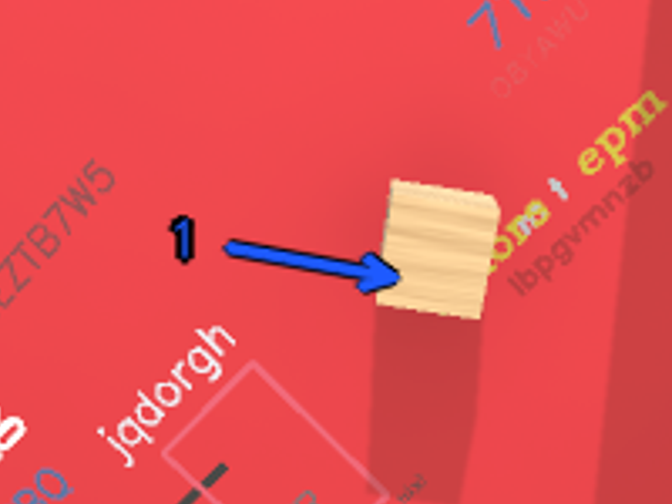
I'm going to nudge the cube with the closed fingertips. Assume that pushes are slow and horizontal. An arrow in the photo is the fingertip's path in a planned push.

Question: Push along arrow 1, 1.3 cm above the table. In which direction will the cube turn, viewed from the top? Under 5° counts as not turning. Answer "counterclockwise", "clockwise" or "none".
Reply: counterclockwise
